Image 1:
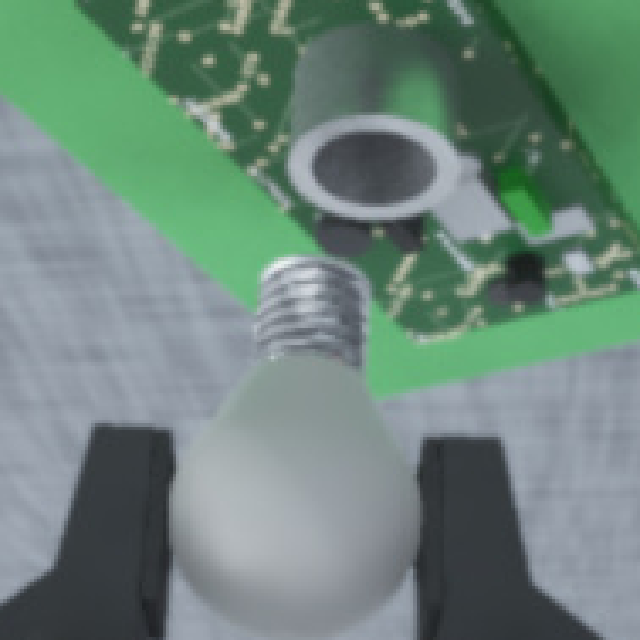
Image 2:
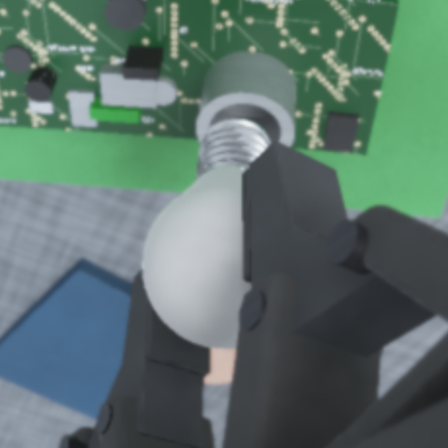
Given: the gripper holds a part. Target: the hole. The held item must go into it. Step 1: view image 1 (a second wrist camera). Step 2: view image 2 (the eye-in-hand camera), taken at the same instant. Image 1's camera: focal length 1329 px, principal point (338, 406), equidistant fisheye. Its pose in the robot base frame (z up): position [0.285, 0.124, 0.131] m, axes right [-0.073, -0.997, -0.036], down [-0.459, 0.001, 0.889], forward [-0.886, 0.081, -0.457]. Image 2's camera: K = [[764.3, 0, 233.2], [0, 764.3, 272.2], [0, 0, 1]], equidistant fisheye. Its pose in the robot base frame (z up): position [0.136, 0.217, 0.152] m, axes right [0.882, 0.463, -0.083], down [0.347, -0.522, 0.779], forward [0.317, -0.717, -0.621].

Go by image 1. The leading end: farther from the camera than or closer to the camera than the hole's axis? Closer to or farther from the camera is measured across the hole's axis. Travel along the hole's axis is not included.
farther
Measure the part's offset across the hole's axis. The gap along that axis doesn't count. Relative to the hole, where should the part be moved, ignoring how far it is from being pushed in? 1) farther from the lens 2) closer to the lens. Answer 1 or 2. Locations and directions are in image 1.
2
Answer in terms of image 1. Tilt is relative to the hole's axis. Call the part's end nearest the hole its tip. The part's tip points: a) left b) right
b
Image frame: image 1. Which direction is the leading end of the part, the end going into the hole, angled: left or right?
right
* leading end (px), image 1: (316, 283)
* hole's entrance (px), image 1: (374, 169)
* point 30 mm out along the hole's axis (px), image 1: (366, 423)
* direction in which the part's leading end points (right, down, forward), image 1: [0.07, -0.88, 0.47]
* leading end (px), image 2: (235, 144)
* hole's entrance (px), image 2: (245, 131)
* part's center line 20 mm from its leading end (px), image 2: (228, 232)
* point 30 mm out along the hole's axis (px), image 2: (231, 255)
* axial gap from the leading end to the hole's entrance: 12 mm
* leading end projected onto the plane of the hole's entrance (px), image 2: (241, 101)
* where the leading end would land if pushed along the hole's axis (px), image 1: (321, 192)
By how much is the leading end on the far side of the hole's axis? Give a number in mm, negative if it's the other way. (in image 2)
-7
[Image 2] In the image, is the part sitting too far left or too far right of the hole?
Left
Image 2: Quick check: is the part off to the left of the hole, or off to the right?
It's off to the left.
